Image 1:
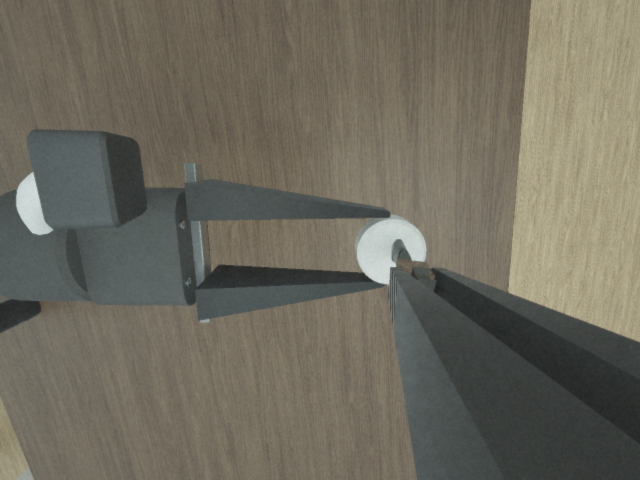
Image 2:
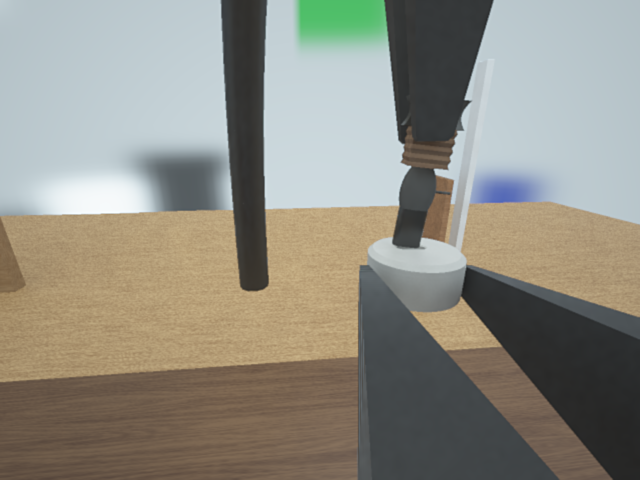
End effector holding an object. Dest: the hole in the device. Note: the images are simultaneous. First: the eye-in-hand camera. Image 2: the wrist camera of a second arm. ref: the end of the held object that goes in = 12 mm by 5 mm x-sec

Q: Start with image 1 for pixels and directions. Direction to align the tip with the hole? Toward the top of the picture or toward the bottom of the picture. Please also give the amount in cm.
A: Down, 0.26 cm
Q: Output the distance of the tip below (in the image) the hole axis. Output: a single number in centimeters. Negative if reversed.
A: -0.26
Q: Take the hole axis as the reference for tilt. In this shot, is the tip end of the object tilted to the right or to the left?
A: It's tilted to the right.
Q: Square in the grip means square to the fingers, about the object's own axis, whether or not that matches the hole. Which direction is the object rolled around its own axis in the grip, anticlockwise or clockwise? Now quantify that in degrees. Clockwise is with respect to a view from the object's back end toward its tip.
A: Clockwise, 3.6 degrees
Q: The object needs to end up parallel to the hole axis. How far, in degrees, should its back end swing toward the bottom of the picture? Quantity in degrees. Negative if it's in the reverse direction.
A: -5.8
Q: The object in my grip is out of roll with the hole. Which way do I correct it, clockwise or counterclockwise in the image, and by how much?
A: Counterclockwise, by 4.1°.
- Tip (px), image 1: (397, 248)
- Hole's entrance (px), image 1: (397, 252)
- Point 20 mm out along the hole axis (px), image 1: (405, 263)
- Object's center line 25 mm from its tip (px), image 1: (405, 267)
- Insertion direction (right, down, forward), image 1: [0.06, -0.25, 0.97]
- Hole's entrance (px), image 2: (411, 246)
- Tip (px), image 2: (405, 245)
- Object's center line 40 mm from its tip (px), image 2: (426, 149)
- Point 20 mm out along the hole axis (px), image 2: (416, 201)
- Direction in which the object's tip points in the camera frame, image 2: [-0.10, 0.93, 0.34]
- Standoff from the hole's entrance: 0.08 cm
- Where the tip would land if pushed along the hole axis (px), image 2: (405, 247)
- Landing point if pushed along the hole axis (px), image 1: (397, 247)
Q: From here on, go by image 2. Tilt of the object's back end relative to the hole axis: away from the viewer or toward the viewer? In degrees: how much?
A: Toward, 0.3 degrees
